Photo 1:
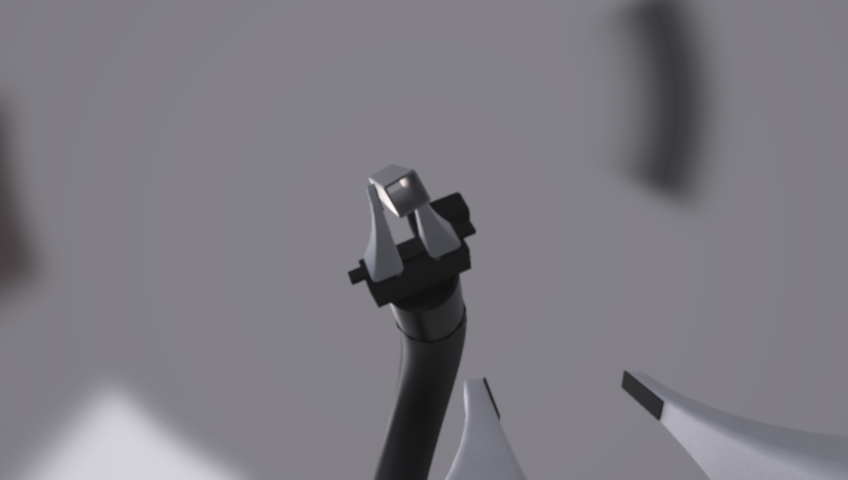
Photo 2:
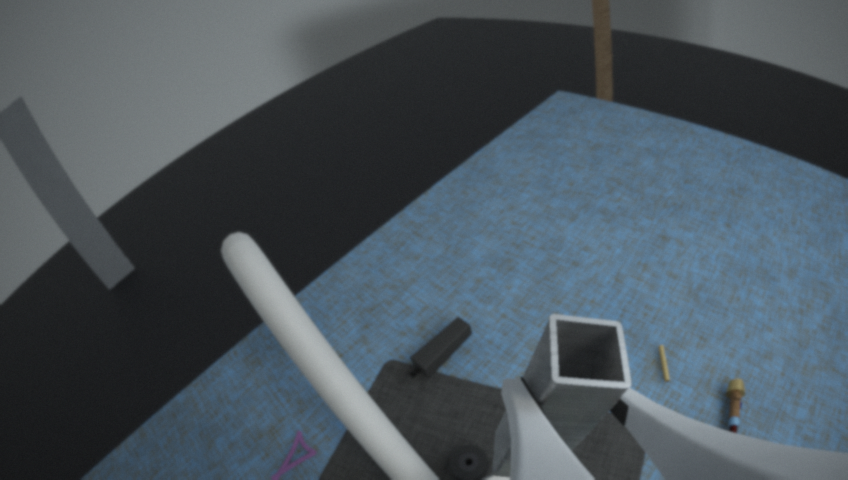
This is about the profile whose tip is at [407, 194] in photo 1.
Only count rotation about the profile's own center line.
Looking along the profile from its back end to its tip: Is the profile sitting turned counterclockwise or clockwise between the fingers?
clockwise
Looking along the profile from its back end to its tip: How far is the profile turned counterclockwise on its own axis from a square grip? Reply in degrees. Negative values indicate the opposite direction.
-8
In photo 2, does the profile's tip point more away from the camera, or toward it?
away
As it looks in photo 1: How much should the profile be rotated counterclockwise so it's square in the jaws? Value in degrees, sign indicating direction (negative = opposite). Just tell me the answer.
-8
